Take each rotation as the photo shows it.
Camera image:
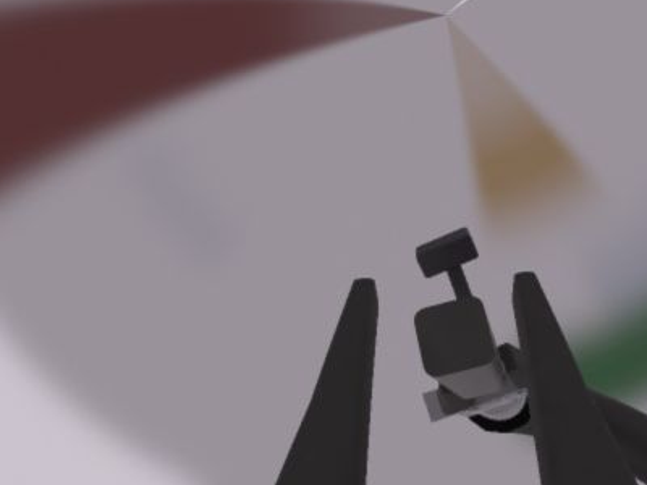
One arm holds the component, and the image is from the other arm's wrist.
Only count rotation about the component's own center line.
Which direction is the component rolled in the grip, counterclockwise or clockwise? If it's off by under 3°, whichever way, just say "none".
Clockwise
